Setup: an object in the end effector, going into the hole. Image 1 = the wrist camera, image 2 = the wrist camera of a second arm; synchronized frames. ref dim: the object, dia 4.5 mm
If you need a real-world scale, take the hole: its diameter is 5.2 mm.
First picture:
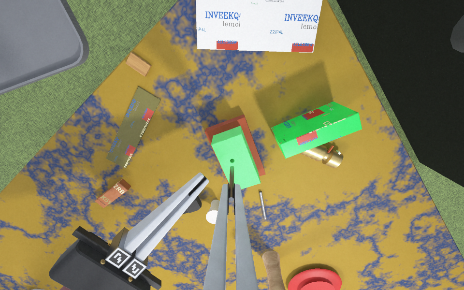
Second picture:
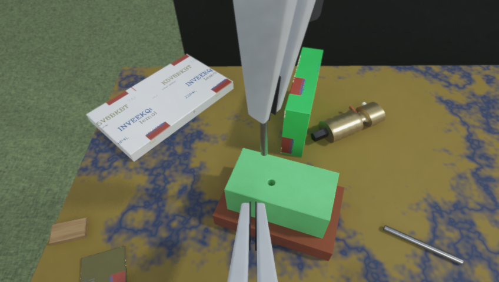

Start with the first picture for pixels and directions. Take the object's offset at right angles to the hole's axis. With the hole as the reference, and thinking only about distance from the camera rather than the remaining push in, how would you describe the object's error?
Closer to the camera than the target
